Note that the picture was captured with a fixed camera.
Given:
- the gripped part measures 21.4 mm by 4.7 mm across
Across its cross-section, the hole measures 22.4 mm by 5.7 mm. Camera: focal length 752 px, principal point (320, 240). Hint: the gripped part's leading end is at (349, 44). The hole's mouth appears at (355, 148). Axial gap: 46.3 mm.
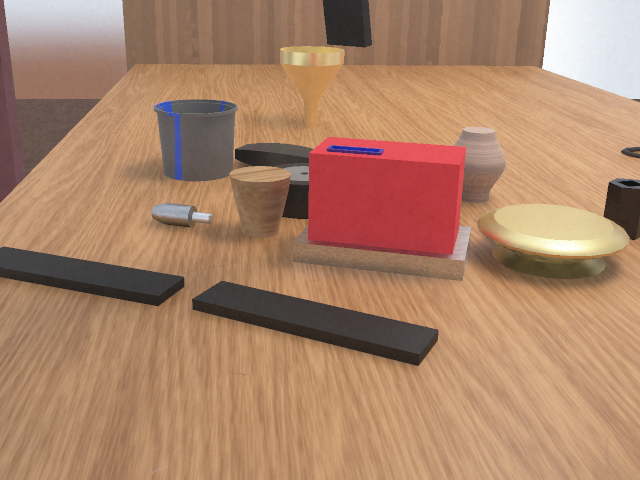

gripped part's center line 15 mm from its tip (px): (346, 9)
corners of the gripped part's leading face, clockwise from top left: (327, 44), (334, 42), (372, 44), (365, 47)
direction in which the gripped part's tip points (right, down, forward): [0.11, 0.89, 0.45]
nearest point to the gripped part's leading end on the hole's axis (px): (359, 44)
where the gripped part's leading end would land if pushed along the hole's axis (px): (346, 149)
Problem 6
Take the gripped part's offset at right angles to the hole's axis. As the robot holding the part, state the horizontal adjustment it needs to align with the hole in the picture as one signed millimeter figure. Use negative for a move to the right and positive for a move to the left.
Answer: -4.2 mm
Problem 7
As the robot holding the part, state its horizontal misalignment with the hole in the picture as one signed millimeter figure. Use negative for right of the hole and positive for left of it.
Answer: +4.2 mm
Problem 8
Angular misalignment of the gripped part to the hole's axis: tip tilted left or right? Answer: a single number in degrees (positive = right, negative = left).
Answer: 7
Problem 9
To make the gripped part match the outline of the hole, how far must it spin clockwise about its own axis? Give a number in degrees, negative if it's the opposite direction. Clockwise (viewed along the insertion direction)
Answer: -27
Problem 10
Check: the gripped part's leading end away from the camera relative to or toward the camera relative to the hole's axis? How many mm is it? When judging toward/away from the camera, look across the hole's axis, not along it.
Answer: toward, 1.1 mm
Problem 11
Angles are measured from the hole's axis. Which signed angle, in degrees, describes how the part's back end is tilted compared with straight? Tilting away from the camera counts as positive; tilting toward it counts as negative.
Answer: -7°
